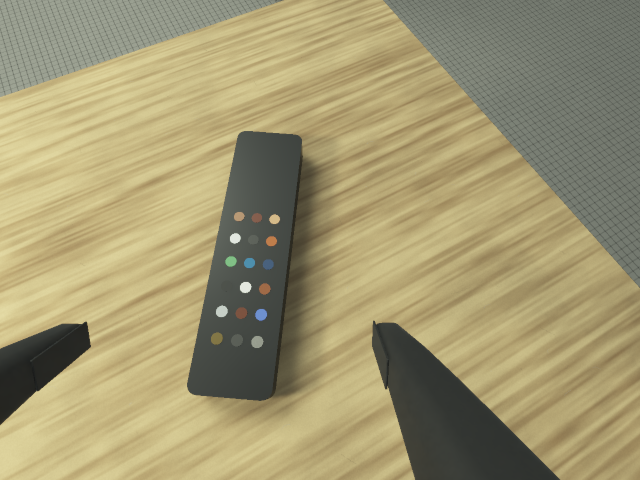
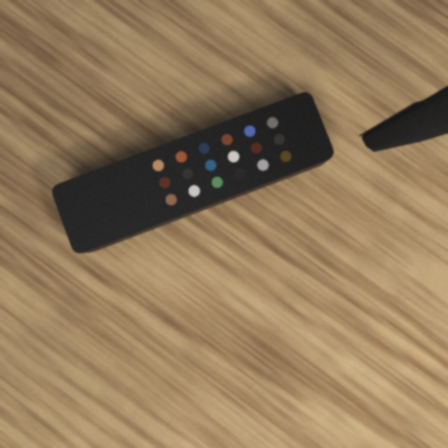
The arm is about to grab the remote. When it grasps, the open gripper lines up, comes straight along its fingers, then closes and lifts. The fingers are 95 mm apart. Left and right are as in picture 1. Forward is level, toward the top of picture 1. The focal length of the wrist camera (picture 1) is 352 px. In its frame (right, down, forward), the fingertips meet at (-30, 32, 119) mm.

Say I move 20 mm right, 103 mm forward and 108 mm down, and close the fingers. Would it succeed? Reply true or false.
false

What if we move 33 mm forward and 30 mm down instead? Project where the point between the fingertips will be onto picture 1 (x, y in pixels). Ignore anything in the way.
(252, 267)

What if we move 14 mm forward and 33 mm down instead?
(250, 310)
